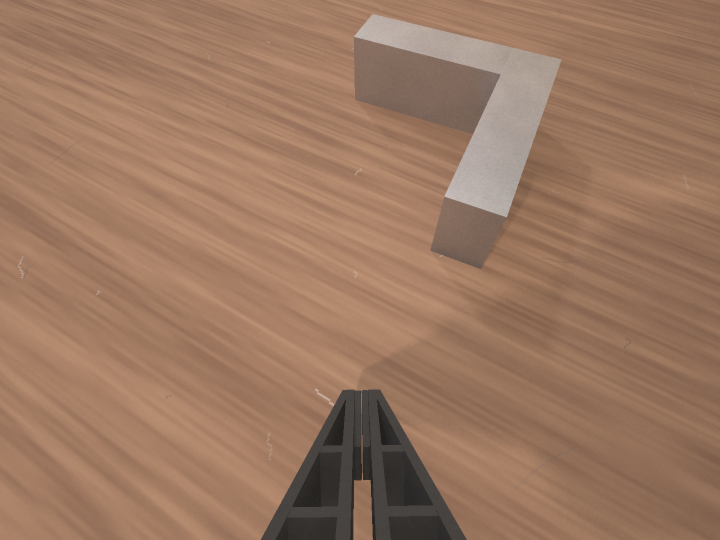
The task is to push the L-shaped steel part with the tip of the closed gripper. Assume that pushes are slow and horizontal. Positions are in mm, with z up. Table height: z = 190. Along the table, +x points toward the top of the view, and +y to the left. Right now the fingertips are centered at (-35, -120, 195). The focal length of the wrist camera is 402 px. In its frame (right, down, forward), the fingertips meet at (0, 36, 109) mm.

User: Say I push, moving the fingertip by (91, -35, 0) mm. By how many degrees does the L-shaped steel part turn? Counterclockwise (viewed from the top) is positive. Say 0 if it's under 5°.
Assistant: 0

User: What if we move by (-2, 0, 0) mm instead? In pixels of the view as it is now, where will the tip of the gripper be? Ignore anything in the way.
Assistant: (361, 413)
